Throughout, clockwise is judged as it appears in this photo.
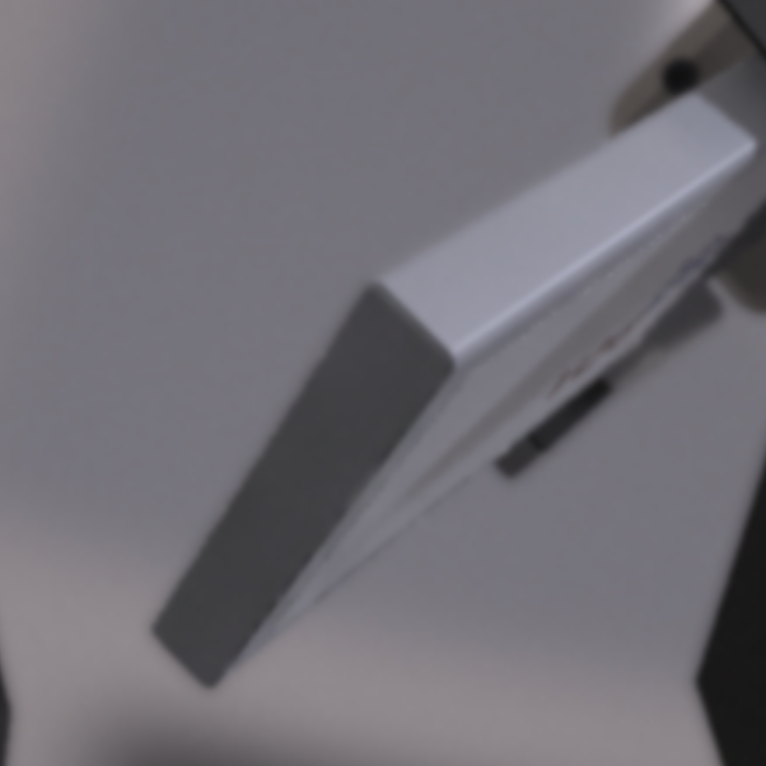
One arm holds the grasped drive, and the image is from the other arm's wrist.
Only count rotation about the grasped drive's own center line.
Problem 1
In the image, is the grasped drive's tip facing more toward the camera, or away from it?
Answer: toward
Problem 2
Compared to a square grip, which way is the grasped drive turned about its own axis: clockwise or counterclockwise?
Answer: counterclockwise
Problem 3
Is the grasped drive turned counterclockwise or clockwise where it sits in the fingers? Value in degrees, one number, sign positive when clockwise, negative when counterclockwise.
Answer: -7.6
